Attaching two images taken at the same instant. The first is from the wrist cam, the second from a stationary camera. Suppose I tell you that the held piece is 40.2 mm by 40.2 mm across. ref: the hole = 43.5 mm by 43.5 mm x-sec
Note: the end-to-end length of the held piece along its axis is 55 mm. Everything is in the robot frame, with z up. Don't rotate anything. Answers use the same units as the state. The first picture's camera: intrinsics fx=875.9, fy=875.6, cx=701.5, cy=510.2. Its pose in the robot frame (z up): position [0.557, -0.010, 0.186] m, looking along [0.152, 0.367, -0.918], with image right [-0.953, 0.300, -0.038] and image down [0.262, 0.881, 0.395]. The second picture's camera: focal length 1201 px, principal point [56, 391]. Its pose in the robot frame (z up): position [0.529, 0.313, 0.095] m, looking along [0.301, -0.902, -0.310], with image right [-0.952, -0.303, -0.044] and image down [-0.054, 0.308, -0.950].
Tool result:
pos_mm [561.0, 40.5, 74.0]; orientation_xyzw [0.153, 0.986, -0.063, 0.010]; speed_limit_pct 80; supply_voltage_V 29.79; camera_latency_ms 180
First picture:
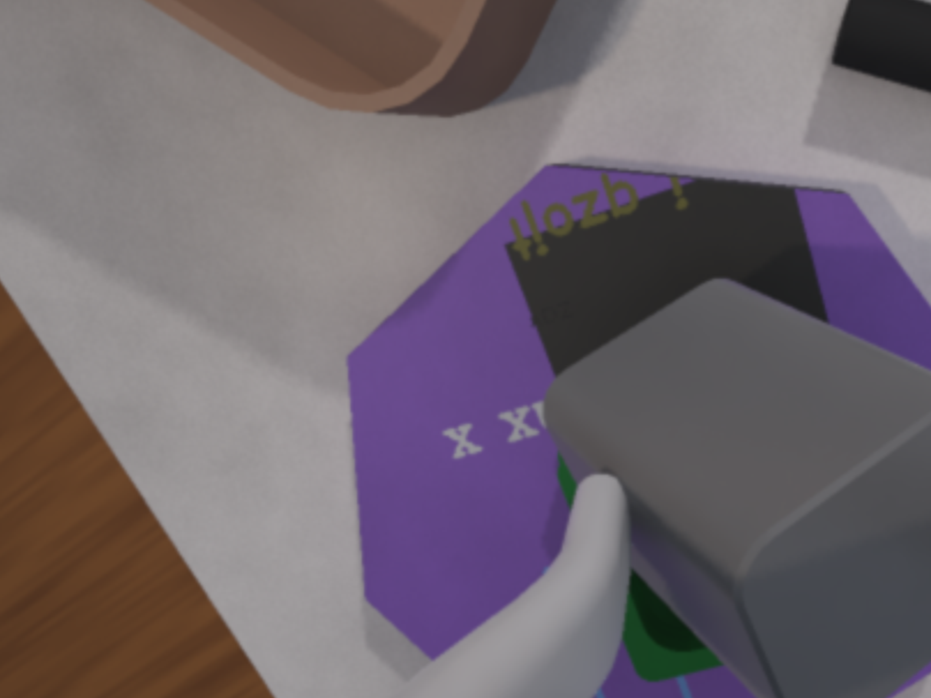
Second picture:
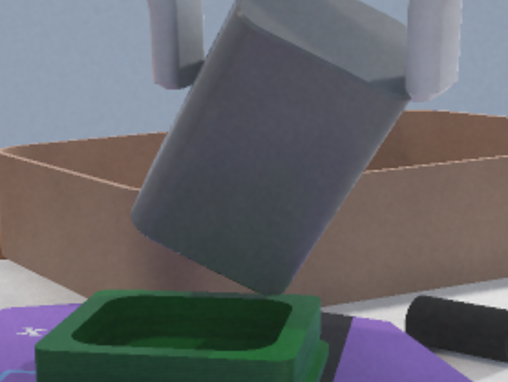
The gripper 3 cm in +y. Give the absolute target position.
[561.0, 70.5, 74.0]

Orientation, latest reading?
[0.153, 0.986, -0.063, 0.010]
